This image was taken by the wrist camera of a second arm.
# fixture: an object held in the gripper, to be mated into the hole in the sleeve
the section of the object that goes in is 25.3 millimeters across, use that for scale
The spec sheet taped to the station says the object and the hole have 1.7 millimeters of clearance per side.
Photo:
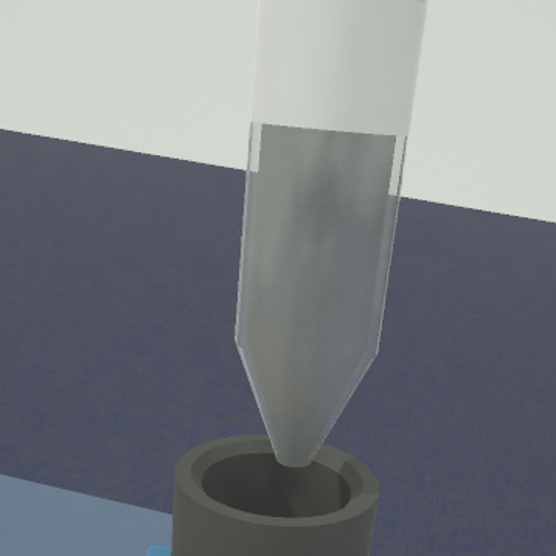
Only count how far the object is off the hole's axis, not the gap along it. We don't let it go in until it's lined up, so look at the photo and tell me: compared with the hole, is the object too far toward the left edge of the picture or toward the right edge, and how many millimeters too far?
Toward the right edge, 2.8 mm
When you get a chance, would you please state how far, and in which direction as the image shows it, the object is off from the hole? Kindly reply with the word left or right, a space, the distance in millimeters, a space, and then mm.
right 2.8 mm
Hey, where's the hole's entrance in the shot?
[277, 475]
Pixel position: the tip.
[293, 460]
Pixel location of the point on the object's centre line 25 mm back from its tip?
[307, 331]
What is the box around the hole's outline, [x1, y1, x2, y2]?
[201, 444, 352, 512]
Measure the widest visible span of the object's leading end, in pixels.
34
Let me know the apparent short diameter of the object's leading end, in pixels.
14
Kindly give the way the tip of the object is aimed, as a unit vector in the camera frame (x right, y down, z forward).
[-0.08, 0.92, 0.38]
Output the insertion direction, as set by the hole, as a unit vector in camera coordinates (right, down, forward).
[-0.08, 0.92, 0.38]
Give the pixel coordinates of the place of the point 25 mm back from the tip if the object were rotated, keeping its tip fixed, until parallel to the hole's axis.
[307, 331]
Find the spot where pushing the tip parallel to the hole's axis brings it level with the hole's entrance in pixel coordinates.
[291, 475]
